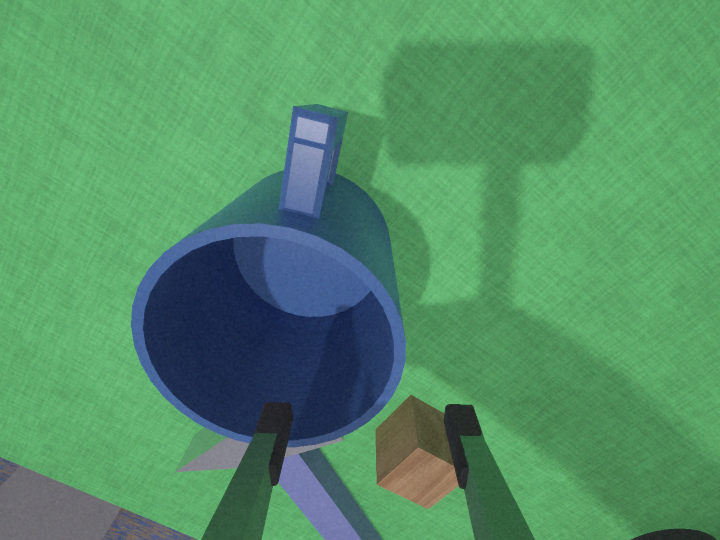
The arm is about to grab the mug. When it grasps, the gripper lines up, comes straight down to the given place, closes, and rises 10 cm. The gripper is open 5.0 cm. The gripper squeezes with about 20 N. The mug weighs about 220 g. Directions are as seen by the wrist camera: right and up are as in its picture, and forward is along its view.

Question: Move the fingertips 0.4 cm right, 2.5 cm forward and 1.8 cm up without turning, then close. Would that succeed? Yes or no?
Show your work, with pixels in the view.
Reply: Open fingertips: (315, 341) and (440, 342)
Their height above the table: 5.3 cm
Way in: clear.
The fingers overlap it by 3.0 cm from their tips.
Width at the pads: 0.7 cm
Once gripped, the pads press on it about 10° from head-on.
Weight: about 220 g
Center of mass: (300, 268), 4.1 cm horizontally from the middle of where it's gripped
The pads can hold that.
Answer: Yes
